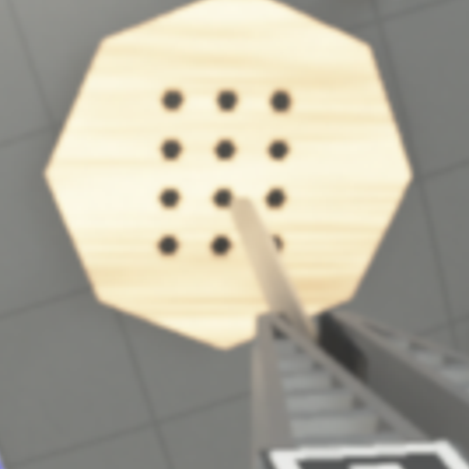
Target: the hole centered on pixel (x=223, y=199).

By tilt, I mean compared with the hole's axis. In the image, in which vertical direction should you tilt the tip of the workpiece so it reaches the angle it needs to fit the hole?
Down
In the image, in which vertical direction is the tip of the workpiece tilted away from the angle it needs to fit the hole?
Up
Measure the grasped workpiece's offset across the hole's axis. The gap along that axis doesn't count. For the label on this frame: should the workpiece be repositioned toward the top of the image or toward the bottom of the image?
Bottom
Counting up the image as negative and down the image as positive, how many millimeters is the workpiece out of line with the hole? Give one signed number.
-4.8 mm
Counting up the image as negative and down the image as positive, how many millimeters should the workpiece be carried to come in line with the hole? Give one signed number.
+4.8 mm
